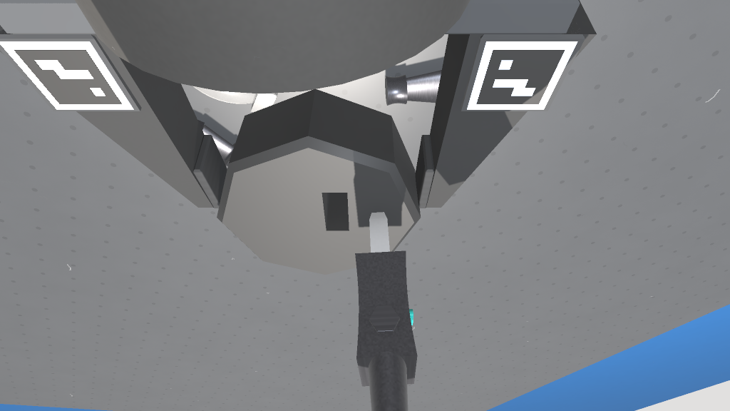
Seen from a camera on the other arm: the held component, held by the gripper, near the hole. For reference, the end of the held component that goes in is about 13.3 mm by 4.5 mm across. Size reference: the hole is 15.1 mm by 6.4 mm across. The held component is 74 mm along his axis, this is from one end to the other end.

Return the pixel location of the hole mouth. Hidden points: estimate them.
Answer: [336, 212]

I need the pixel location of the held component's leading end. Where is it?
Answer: [378, 223]

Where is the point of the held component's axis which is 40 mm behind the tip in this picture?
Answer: [387, 378]

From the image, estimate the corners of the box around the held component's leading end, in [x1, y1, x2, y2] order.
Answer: [371, 212, 384, 234]

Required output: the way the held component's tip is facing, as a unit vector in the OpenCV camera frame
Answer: [-0.03, -0.76, 0.65]

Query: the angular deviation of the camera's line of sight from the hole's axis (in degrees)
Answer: 49.0°

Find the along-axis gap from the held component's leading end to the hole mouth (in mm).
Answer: 1 mm

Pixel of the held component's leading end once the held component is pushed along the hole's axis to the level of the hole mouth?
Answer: [378, 221]

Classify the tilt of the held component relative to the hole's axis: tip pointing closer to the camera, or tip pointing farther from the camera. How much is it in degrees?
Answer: Closer, 1.9°

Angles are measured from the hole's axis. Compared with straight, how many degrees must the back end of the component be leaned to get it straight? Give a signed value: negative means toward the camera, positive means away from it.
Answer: -1.9°

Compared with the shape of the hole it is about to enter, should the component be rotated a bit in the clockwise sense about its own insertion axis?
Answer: Yes

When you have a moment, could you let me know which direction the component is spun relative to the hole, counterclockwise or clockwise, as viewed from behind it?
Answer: Counterclockwise

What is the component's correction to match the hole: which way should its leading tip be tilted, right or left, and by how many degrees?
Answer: Right, 1.6 degrees

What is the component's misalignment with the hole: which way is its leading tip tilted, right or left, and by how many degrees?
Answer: Left, 1.6 degrees

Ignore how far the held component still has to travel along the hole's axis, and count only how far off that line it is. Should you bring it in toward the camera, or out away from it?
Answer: In toward the camera

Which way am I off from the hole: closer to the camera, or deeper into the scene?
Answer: Deeper into the scene.
